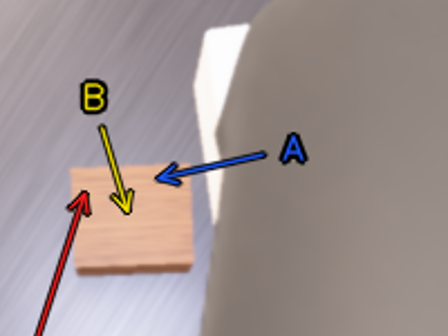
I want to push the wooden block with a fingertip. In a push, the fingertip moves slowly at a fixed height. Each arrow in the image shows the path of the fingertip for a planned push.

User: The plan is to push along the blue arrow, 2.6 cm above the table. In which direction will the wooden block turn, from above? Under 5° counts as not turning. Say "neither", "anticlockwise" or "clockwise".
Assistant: anticlockwise
